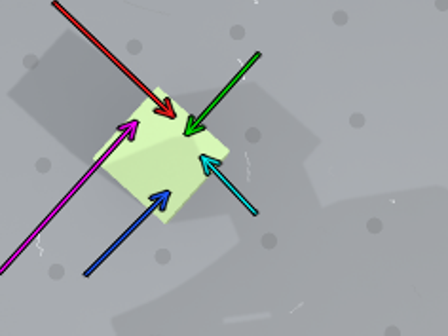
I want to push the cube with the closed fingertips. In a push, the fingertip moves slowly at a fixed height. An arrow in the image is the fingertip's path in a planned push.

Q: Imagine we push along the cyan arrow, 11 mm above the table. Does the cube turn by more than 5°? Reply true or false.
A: true
